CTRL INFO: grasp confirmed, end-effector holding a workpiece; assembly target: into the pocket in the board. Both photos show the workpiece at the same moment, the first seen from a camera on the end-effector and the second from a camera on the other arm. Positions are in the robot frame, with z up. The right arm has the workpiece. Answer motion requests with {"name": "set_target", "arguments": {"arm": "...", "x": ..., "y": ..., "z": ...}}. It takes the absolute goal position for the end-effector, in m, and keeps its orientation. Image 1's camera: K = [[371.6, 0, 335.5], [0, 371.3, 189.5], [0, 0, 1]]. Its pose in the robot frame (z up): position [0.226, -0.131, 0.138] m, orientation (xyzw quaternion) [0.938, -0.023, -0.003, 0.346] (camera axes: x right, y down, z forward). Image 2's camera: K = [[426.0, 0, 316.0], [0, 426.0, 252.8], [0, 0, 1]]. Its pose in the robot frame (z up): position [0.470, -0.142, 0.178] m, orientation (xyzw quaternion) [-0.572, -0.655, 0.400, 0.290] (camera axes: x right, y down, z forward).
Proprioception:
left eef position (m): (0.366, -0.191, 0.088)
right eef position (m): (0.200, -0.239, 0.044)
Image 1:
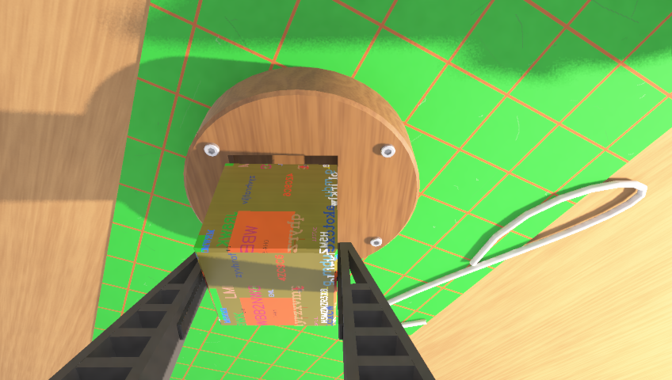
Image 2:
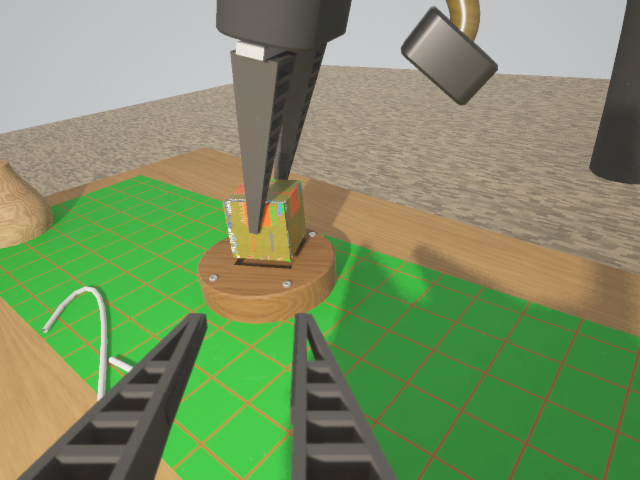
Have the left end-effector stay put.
{"name": "set_target", "arguments": {"arm": "left", "x": 0.366, "y": -0.191, "z": 0.088}}
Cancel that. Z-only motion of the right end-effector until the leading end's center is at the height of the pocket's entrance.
{"name": "set_target", "arguments": {"arm": "right", "x": 0.200, "y": -0.239, "z": 0.039}}
